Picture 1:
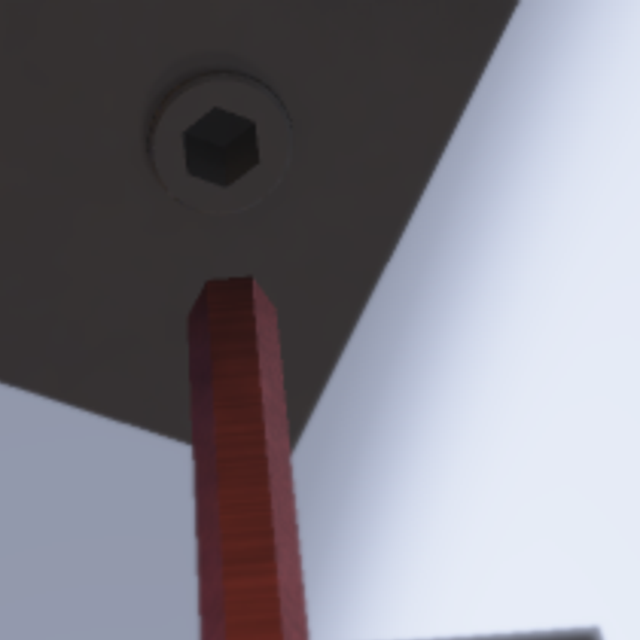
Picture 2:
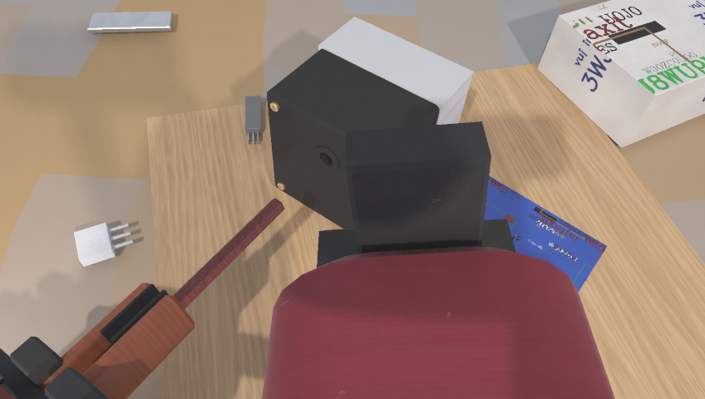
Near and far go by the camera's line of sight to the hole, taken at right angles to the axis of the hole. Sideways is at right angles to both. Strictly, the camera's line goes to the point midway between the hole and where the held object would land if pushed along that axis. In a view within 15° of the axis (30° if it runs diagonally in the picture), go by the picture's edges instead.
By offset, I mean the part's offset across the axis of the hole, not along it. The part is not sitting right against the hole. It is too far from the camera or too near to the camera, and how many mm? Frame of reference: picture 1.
Too near to the camera, by 1 mm.
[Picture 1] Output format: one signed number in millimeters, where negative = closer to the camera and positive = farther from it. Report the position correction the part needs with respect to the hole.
1
